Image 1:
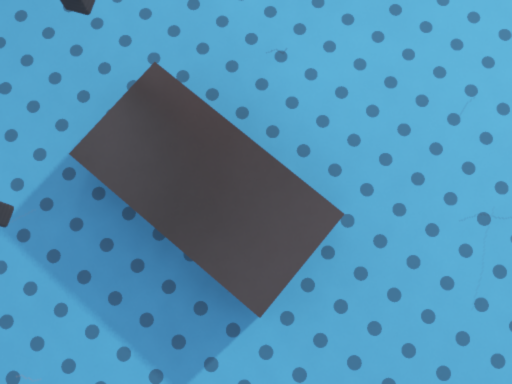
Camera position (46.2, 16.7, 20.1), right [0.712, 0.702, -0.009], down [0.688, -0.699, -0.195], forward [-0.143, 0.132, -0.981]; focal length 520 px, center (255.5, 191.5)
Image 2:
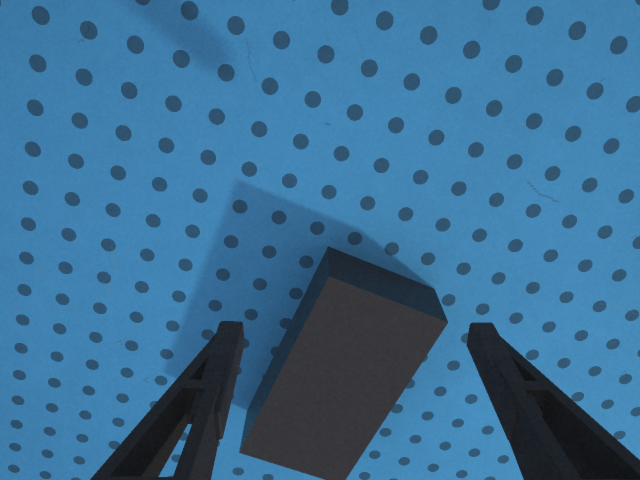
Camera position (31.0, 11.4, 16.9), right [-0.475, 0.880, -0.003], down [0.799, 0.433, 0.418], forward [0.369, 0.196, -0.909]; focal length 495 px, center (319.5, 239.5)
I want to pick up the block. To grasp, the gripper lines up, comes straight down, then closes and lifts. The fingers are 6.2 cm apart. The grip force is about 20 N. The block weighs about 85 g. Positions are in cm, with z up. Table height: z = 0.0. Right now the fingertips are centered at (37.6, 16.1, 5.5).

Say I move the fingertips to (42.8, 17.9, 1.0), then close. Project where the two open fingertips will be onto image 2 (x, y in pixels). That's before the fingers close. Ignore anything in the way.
(247, 377) and (400, 378)

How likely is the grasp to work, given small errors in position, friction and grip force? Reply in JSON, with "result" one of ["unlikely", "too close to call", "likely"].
{"result": "likely"}

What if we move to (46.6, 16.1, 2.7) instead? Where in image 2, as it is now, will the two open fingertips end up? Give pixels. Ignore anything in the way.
(159, 455) and (316, 456)

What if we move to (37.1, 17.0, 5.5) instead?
(280, 330) and (504, 331)
